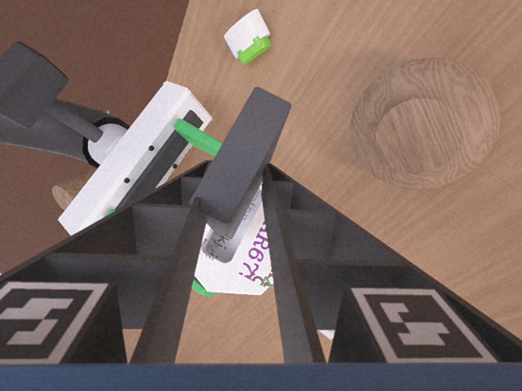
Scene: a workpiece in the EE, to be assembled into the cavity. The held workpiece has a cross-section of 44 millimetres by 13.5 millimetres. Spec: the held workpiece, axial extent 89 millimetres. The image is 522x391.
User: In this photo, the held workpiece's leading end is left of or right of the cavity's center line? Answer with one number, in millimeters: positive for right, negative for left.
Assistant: 3.3
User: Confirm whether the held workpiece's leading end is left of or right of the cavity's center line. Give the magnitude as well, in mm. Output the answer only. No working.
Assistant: 3.3 mm right
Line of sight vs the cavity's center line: 6°
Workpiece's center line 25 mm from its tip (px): (239, 193)
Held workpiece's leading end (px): (238, 201)
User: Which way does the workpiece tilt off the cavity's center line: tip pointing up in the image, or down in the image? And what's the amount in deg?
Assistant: 0°
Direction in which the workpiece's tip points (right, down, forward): [-0.09, 0.19, 0.98]
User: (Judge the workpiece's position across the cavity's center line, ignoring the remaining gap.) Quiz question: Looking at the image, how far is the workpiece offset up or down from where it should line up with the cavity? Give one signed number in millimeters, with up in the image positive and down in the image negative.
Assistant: +10.3 mm
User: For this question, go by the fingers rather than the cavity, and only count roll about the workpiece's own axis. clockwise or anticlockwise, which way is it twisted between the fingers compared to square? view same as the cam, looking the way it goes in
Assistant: clockwise
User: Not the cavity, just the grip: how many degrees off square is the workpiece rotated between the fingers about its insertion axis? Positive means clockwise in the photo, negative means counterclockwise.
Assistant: 25°
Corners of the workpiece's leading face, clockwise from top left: (245, 165), (265, 175), (231, 240), (211, 229)
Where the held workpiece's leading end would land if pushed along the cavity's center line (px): (238, 204)
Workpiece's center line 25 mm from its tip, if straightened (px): (239, 193)
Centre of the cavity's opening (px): (233, 220)
